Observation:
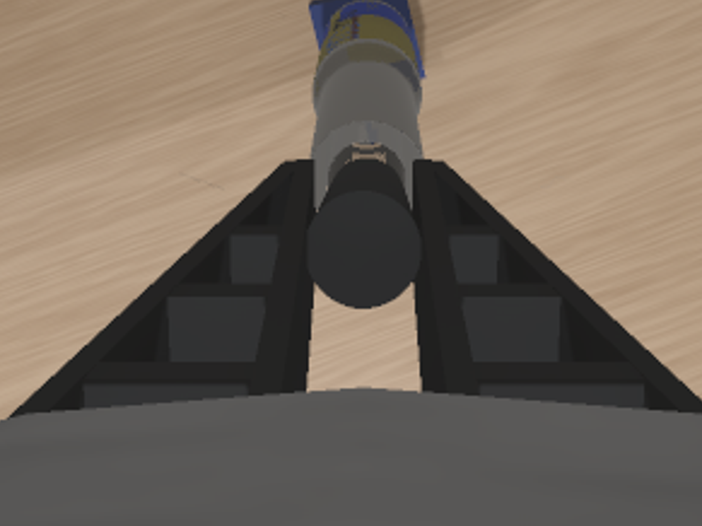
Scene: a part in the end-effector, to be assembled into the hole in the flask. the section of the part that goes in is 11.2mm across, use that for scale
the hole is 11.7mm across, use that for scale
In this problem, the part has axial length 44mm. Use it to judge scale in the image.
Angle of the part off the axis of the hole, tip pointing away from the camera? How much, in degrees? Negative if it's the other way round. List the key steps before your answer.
Tip at (367, 195)
30 mm back along its center line: (364, 228)
If it were straight, that would be at (366, 278)
The difference has a component of 48.3 px towards the camera
At about 8.46 px/mm, that's 48.3 / 8.46 = 5.7 mm
Its back end leans asin(5.7 / 30) = 11° that way, so its tip points away from the camera
=> 11
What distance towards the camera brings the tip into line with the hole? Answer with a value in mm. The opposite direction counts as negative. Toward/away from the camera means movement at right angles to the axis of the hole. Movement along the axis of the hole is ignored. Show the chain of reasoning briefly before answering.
Tip at (367, 195), hole at (366, 179)
Gap along the axis ≈ 11.1 mm
Pushed straight in, it lands at (367, 171)
Its miss has a component of 7.8 px towards the camera
Scale that way ≈ 6.48 px/mm
Offset = 7.8 / 6.48 = 1.2 mm
=> -1.2
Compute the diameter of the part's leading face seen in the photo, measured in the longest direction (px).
75 px
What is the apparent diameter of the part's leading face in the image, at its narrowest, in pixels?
74 px
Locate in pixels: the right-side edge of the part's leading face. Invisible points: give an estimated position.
(404, 195)
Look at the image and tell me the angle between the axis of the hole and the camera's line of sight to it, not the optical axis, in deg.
17°
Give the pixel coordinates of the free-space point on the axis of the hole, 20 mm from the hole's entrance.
(366, 225)
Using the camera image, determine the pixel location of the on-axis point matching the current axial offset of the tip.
(366, 203)
